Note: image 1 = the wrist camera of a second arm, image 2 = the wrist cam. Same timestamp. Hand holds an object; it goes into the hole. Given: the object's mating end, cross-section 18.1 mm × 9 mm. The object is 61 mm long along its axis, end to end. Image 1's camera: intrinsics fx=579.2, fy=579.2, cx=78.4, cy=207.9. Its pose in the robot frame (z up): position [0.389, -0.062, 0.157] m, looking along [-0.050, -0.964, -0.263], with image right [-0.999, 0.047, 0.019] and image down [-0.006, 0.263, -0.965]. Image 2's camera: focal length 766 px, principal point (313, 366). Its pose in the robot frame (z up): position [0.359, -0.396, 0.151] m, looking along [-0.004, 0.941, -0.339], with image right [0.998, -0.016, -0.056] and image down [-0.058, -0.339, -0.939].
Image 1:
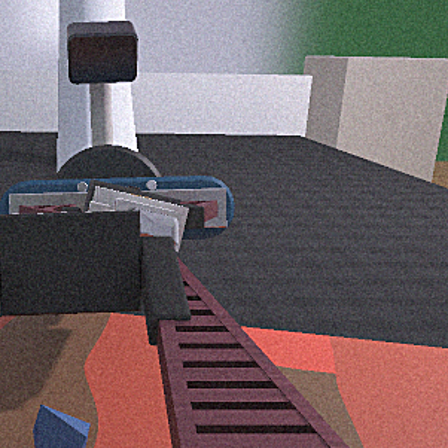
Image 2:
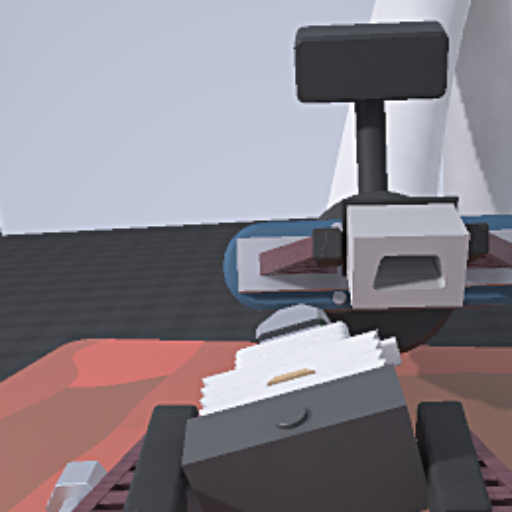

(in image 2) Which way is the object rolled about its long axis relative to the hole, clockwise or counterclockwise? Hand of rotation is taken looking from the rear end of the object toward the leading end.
counterclockwise

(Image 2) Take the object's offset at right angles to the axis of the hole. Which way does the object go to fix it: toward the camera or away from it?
Away from the camera, 6 mm.

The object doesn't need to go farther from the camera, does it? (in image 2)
Yes, it does.

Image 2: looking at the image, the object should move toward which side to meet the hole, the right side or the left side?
the right side

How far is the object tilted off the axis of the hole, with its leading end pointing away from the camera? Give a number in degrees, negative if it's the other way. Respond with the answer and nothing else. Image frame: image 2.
0.8
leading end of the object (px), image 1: (161, 230)
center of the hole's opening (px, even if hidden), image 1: (66, 249)
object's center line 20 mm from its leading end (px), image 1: (147, 223)
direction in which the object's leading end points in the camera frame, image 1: [0.10, 0.08, -0.99]
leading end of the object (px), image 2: (292, 314)
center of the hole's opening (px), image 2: (409, 272)
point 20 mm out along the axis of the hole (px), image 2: (421, 309)
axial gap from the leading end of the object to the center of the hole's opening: 24 mm
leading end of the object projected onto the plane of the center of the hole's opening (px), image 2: (292, 269)
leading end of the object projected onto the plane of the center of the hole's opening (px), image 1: (178, 239)

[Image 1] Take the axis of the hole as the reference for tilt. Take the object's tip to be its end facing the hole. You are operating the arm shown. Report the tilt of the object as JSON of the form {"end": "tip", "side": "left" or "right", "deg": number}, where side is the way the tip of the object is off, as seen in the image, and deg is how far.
{"end": "tip", "side": "right", "deg": 2.7}

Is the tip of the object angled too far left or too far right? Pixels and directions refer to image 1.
Too far right
